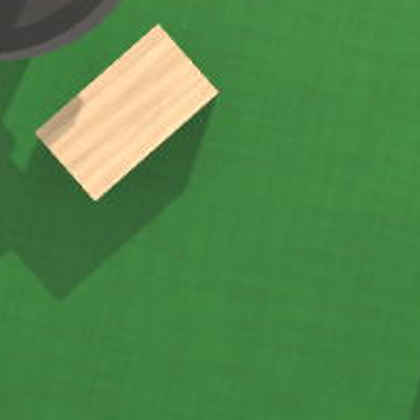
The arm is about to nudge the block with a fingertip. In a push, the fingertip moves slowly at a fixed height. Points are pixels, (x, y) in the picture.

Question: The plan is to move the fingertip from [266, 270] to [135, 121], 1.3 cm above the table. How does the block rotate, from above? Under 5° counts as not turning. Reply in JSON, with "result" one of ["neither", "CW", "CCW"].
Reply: {"result": "neither"}
